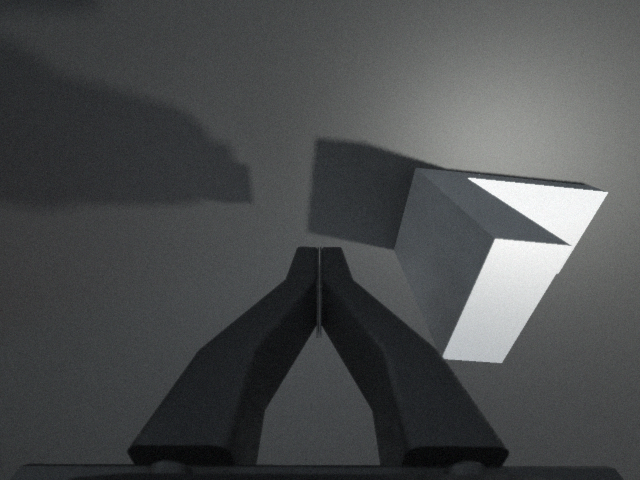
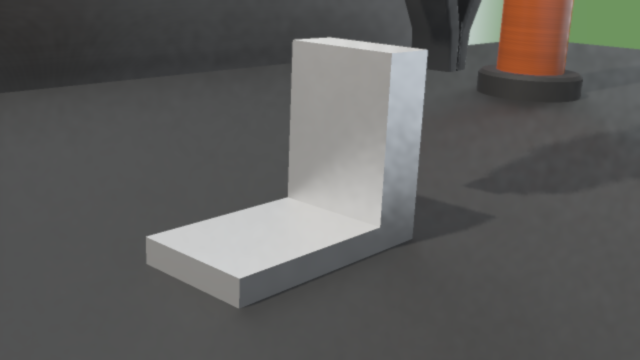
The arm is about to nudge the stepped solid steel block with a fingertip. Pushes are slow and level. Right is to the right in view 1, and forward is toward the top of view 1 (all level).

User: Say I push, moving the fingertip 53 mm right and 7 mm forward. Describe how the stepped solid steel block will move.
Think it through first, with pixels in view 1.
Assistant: The push goes from [319, 271] to [481, 252].
In view 1, it goes mostly right.
The center of mass is at [472, 240]. Projected to the push's height, it's at [516, 287].
The push's line passes above the center of mass.
Pushing right, above the center of mass, turns it clockwise.
Answer: It slides, and turns clockwise by about 10° (seen from above).
